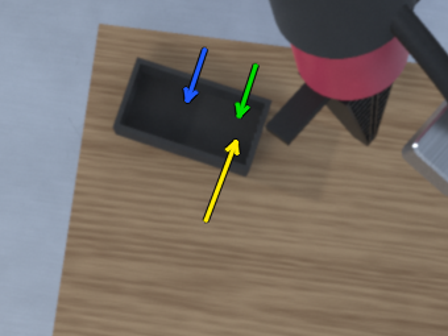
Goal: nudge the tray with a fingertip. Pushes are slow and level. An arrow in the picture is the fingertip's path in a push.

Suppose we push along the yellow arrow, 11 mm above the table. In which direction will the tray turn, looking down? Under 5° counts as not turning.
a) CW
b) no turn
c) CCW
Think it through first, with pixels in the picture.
The push goes from [205, 220] to [235, 141].
In the picture, it goes mostly up.
The center of mass is at [192, 118].
The push's line passes right of the center of mass.
Pushing up, right of the center of mass, turns it counterclockwise.
Answer: c
